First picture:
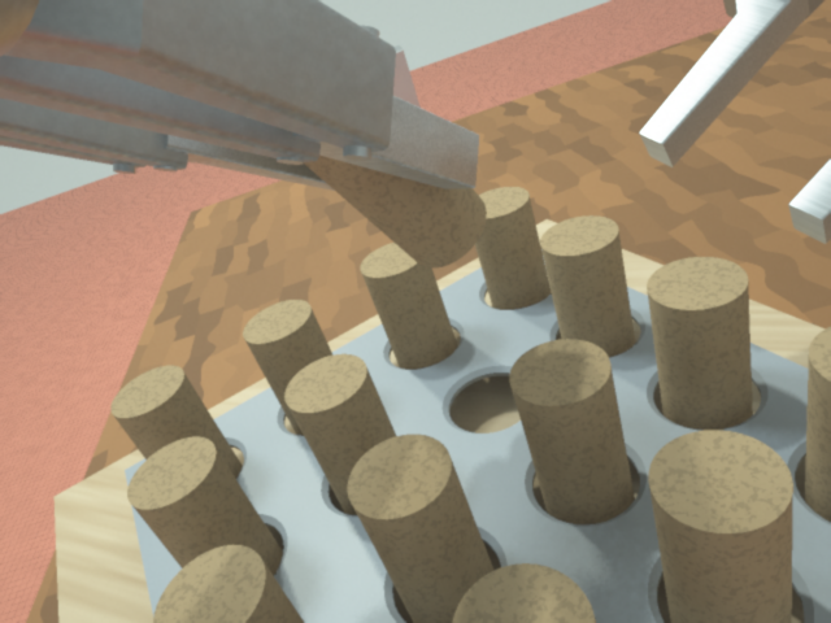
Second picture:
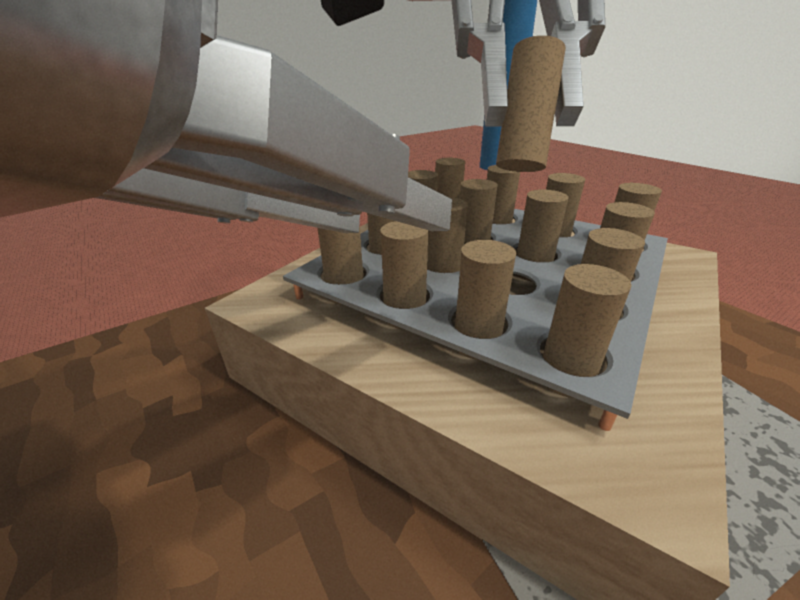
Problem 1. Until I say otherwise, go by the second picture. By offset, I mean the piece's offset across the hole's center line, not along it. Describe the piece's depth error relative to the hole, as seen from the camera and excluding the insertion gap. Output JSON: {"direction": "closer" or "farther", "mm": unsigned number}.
{"direction": "farther", "mm": 0.9}

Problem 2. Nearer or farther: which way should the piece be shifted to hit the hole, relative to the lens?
Nearer

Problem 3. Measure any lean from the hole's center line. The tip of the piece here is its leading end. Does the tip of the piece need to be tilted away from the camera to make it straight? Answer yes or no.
yes

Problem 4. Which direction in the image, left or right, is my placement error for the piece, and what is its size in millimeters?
Left, 5.5 mm
